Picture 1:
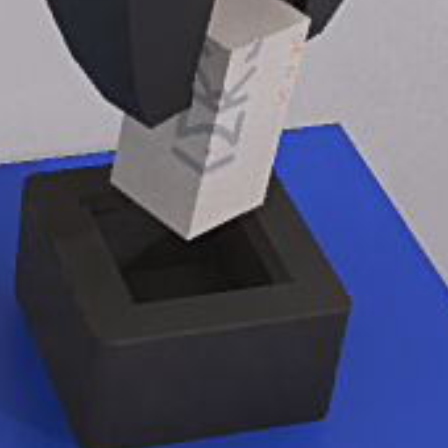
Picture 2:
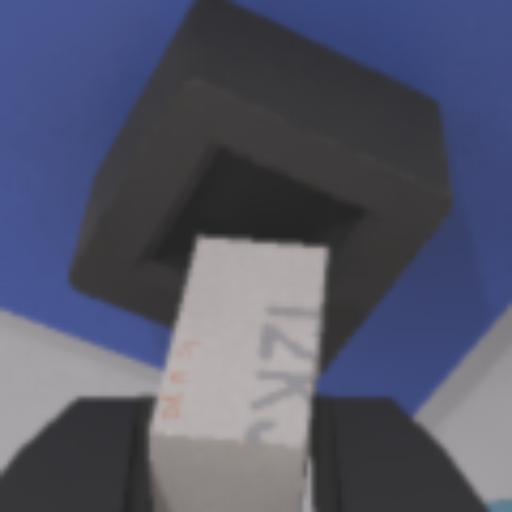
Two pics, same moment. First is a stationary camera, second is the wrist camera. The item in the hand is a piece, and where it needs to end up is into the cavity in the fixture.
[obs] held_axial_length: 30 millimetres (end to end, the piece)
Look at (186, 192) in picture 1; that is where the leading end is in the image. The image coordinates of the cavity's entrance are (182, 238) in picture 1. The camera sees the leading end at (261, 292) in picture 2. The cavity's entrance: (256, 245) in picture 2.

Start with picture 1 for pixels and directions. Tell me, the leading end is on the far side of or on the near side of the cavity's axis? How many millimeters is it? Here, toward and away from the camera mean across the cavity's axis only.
1.0 mm to the near side

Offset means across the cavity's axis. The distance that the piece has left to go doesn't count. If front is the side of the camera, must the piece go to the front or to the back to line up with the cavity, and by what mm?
To the back, 1.0 mm.

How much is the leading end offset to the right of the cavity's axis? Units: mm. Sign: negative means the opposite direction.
-0.4

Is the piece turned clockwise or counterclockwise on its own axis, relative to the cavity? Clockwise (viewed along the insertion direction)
Counterclockwise

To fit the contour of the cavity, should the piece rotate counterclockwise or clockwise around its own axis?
Clockwise

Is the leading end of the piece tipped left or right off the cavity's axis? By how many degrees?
4° left

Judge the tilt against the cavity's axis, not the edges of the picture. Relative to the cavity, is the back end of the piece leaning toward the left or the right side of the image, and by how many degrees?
Toward the right side, 4 degrees
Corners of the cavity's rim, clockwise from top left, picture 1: (91, 201), (225, 184), (277, 275), (136, 295)
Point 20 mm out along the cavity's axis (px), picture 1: (199, 121)
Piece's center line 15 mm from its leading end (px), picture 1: (207, 102)
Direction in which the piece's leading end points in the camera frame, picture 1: [-0.12, 0.80, 0.59]
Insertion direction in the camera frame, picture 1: [-0.05, 0.79, 0.61]
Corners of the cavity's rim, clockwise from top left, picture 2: (219, 156), (367, 221), (289, 325), (147, 269)
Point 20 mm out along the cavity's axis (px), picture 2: (247, 363)
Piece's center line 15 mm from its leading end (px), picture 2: (245, 383)
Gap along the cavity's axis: 8.7 mm
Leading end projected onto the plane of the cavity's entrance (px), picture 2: (264, 244)
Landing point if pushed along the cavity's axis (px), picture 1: (179, 242)

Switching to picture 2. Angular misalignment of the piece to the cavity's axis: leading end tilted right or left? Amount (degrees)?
4° right

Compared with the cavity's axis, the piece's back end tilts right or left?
Left

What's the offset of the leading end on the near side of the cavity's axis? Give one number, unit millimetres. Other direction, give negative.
+0.3
